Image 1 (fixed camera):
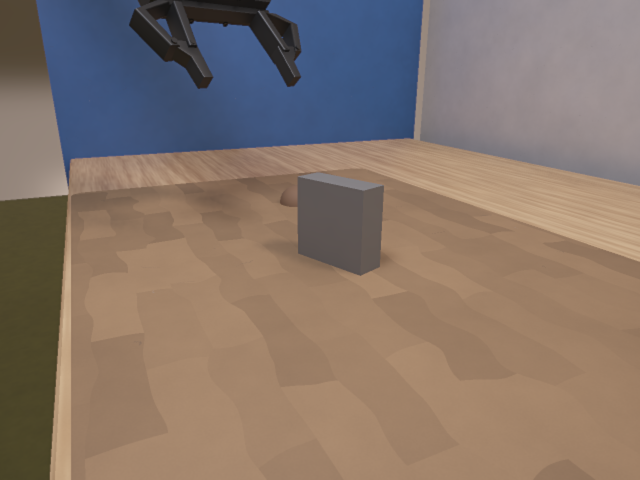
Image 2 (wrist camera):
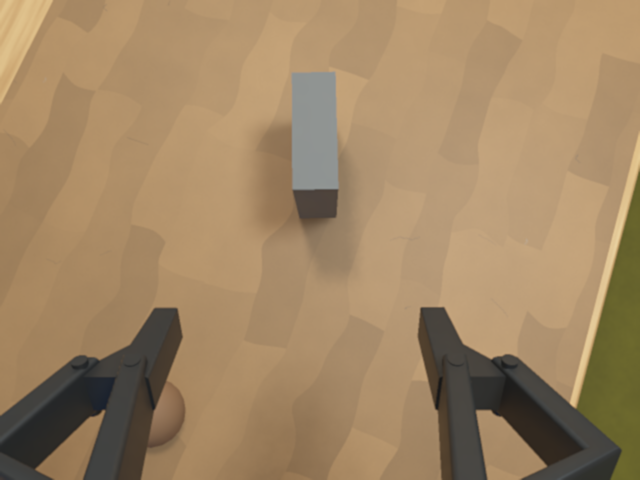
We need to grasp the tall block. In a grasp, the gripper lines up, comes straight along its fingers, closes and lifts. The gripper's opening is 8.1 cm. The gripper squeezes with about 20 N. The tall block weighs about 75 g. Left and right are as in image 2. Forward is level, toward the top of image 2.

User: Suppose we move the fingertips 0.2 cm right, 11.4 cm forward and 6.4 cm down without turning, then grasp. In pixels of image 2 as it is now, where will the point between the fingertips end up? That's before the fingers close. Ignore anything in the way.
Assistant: (313, 97)

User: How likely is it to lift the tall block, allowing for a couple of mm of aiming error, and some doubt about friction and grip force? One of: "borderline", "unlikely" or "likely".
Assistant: likely
